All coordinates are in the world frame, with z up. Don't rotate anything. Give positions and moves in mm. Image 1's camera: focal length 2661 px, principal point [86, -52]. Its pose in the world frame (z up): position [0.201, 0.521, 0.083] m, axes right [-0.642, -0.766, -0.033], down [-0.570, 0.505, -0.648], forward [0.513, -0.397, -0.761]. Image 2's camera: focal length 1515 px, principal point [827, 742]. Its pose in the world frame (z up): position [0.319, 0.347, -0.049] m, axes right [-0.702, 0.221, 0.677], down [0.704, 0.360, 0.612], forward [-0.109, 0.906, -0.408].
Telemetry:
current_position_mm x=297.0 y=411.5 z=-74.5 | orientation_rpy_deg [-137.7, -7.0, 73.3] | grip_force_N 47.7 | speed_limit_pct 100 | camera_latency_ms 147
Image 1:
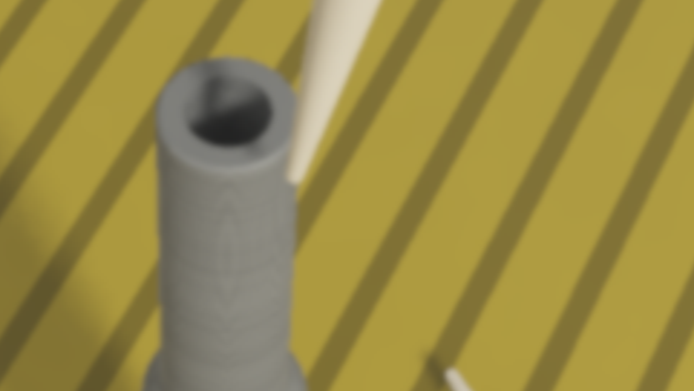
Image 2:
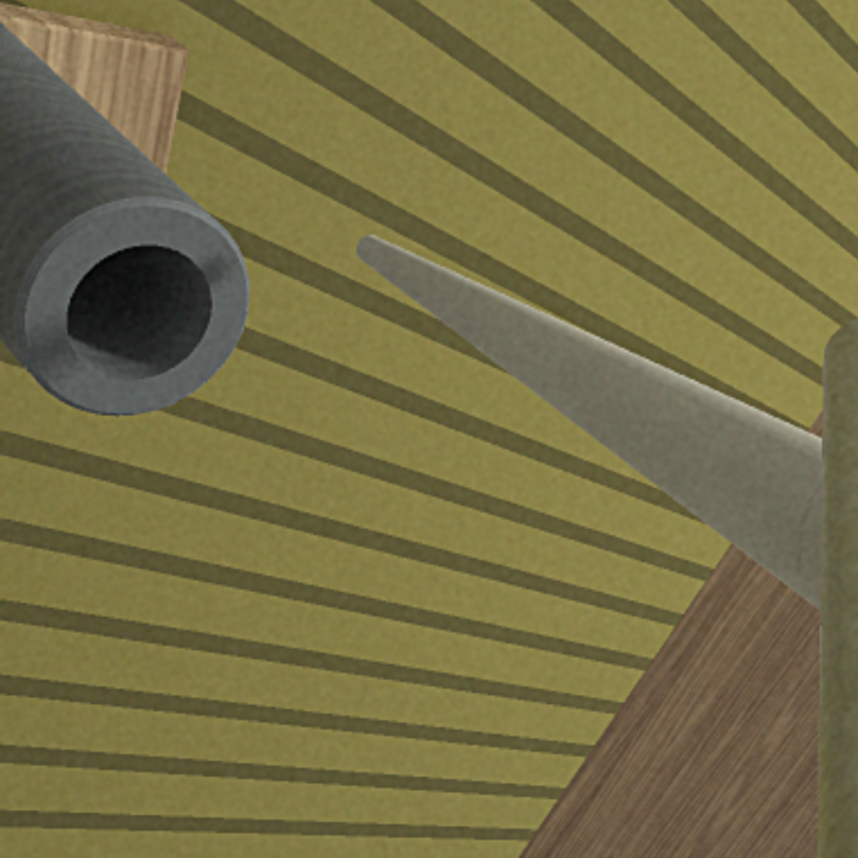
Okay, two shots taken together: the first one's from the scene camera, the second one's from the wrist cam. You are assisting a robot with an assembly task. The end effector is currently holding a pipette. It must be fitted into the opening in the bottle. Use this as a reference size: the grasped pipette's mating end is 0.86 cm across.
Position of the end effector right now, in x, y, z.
x=297.0 y=411.5 z=-74.5
